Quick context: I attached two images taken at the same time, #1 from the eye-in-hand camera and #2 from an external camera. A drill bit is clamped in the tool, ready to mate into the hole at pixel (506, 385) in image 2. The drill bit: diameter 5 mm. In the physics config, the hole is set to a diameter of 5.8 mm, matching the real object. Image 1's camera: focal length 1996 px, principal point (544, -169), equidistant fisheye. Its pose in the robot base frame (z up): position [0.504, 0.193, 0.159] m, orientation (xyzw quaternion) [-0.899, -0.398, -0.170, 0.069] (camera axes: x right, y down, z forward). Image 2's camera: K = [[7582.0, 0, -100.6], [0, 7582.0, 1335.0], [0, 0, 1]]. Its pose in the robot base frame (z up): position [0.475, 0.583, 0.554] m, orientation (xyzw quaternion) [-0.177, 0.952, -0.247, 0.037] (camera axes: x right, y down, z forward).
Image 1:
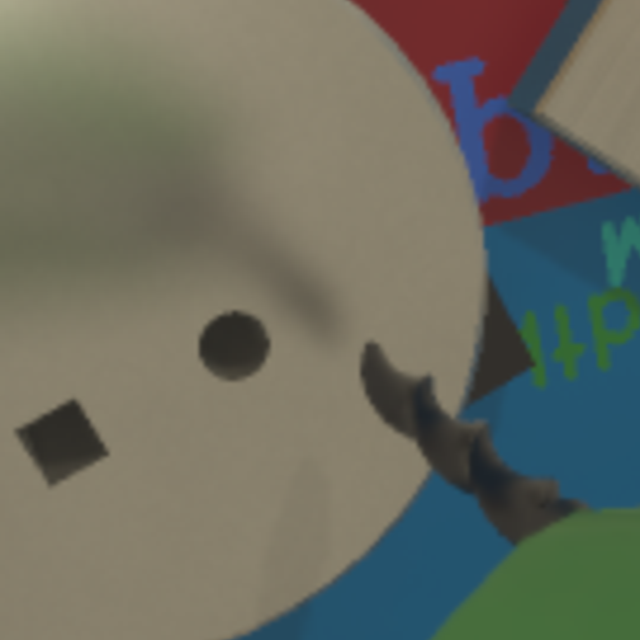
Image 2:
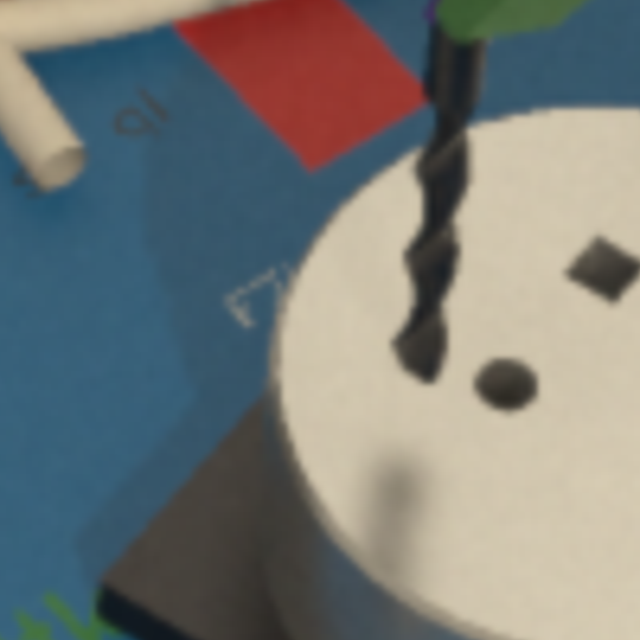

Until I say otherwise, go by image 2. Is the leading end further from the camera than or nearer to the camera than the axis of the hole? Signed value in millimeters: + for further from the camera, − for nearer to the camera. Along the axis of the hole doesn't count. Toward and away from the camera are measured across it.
-5.0

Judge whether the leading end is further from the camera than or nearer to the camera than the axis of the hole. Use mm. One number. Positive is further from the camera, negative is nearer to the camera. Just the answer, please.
-5.0
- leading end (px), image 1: (377, 370)
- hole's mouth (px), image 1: (234, 346)
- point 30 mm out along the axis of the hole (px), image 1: (334, 461)
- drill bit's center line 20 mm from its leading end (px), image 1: (461, 446)
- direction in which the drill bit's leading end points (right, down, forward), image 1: [-0.36, -0.01, 0.93]
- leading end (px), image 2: (416, 365)
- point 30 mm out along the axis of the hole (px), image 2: (536, 176)
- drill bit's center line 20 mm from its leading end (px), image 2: (434, 225)
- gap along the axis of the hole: 7.9 mm
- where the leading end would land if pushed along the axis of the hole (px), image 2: (409, 418)
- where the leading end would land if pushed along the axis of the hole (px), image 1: (349, 344)
